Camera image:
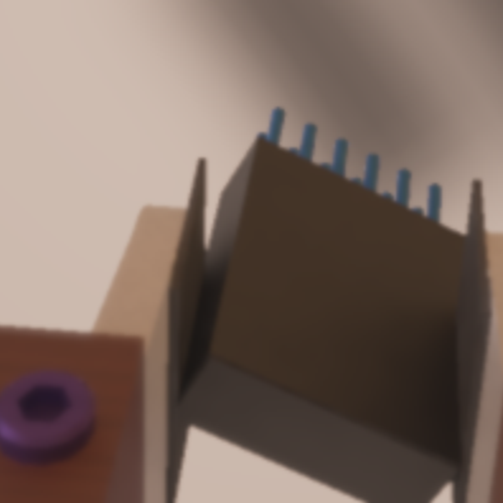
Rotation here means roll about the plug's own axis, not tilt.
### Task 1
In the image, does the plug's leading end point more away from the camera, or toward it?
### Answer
Away

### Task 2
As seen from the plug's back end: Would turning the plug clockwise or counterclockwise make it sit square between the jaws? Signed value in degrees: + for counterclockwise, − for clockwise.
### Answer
24.8

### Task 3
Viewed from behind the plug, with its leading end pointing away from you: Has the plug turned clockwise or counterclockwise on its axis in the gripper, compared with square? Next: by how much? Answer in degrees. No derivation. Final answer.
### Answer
Clockwise, 24.8 degrees

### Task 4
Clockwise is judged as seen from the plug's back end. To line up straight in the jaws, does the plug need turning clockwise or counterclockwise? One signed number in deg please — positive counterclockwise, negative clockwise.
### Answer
24.8

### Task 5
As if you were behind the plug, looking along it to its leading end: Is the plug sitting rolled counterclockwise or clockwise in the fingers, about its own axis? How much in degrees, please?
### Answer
Clockwise, 24.8 degrees
